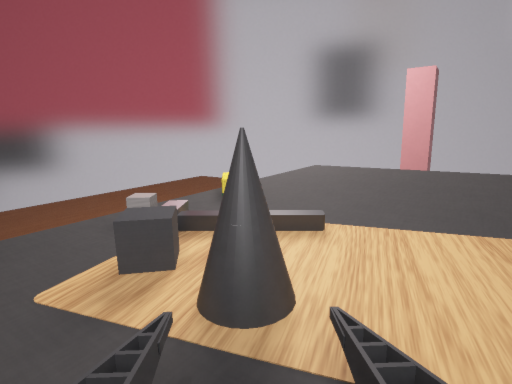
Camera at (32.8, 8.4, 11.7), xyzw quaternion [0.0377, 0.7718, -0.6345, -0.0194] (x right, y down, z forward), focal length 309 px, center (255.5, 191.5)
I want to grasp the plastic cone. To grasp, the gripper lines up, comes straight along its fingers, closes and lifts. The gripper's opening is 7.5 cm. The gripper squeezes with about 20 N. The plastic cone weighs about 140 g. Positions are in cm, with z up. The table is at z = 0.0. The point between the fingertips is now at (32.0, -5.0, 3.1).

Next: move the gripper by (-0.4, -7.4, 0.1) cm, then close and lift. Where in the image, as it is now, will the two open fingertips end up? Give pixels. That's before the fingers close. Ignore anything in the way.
(197, 254) and (302, 251)

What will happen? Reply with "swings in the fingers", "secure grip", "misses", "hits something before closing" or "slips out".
secure grip

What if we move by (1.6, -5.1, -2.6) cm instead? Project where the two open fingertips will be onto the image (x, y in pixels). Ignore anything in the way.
(165, 307) and (280, 303)

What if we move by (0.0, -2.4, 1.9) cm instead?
(178, 258) and (316, 254)

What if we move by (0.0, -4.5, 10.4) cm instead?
(174, 99) and (309, 97)

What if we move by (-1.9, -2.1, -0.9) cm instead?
(216, 307) and (350, 303)

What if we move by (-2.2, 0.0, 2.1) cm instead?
(217, 273) and (375, 268)

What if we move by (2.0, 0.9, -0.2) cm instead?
(124, 334) and (292, 328)
